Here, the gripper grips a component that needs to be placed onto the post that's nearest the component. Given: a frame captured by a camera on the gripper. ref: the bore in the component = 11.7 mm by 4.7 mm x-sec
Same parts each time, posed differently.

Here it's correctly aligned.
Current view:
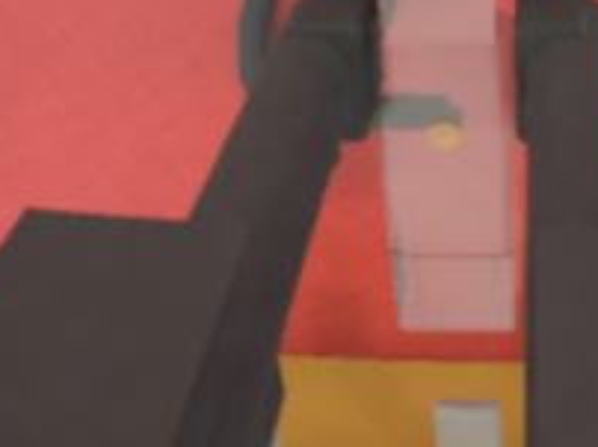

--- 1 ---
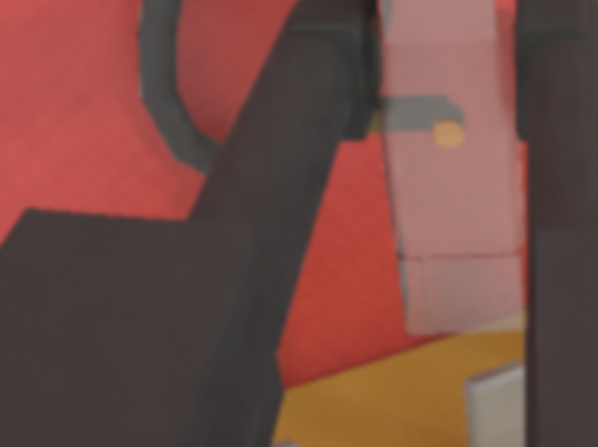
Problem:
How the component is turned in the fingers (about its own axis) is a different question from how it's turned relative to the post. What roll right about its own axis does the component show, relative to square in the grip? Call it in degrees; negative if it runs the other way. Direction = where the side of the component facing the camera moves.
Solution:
3
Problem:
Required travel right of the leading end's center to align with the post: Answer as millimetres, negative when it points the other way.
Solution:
4.1
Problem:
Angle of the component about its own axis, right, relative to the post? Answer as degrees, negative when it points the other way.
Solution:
-27
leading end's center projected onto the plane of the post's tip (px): x=468, y=364

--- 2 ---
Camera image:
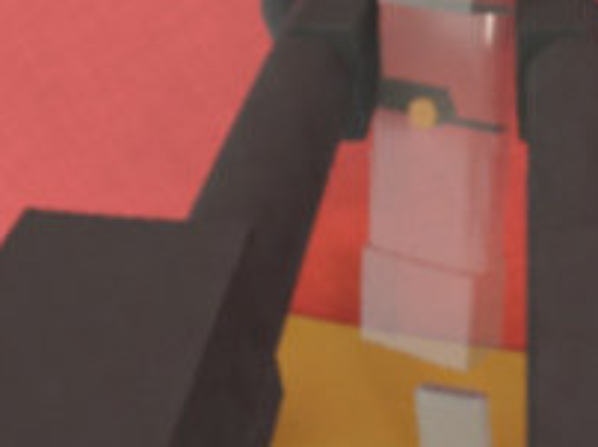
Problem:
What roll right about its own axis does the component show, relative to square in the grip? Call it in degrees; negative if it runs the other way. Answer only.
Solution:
-26
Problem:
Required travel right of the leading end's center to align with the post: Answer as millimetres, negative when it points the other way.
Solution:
2.2
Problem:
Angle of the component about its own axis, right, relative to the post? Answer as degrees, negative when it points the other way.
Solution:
-15
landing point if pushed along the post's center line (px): x=435, y=391
